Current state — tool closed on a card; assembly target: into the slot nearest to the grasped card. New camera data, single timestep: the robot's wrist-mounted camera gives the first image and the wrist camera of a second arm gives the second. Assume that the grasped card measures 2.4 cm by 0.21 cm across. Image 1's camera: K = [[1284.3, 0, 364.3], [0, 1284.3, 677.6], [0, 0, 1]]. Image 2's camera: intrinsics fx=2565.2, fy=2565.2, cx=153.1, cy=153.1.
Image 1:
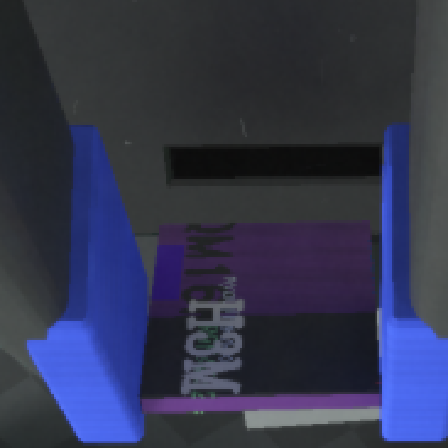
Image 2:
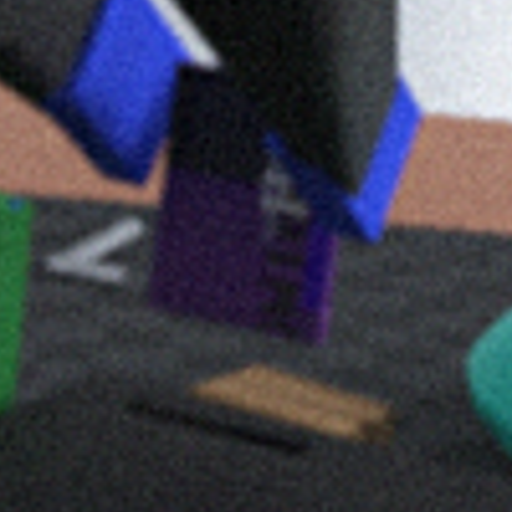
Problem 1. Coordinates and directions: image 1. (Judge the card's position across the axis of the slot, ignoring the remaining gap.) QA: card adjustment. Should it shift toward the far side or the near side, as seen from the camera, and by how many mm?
Near side, 1.7 mm

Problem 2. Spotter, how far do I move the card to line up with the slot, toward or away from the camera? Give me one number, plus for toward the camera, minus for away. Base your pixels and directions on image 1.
+1.7 mm

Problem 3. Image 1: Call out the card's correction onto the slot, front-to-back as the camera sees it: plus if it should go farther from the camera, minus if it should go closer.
-1.7 mm

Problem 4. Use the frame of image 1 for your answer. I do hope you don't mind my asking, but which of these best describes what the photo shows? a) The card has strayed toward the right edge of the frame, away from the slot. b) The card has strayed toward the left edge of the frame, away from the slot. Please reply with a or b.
b

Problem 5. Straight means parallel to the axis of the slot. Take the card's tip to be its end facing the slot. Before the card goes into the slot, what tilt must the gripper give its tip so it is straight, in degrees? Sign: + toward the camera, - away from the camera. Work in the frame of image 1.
-3°

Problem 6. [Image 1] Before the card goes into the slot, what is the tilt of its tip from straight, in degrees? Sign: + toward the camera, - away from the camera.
+3°
